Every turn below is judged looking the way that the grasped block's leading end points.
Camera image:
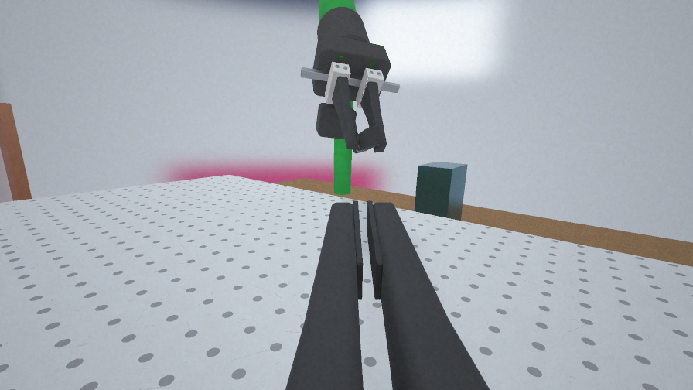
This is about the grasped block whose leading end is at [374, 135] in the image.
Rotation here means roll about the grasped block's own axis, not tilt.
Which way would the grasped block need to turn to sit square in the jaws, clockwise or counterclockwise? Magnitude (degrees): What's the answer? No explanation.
counterclockwise, 19.5°
